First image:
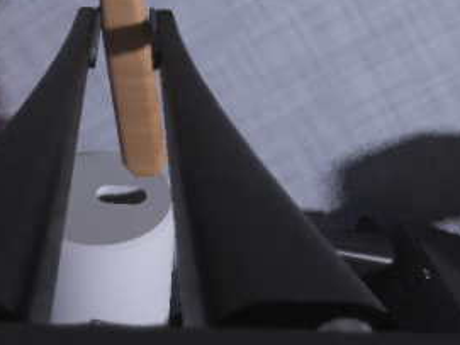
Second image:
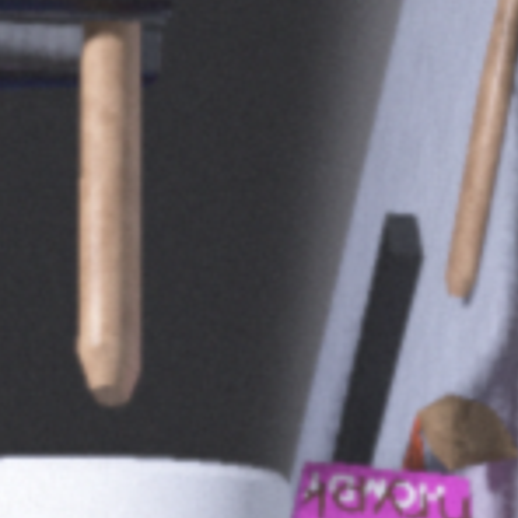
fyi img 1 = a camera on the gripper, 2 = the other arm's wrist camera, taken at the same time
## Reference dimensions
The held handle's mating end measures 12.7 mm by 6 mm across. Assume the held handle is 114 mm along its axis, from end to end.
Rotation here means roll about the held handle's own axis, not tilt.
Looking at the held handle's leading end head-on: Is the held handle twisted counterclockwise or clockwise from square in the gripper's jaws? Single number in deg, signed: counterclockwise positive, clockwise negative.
11.8
